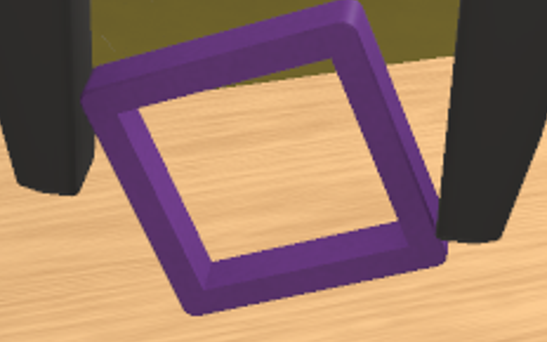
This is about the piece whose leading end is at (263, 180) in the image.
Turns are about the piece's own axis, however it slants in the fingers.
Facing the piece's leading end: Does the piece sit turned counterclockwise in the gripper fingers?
Yes

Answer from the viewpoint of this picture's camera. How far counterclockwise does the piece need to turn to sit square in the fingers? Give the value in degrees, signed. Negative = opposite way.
-23

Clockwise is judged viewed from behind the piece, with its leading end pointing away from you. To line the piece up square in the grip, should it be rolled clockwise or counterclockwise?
Counterclockwise

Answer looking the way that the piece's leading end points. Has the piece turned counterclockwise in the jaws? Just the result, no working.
No
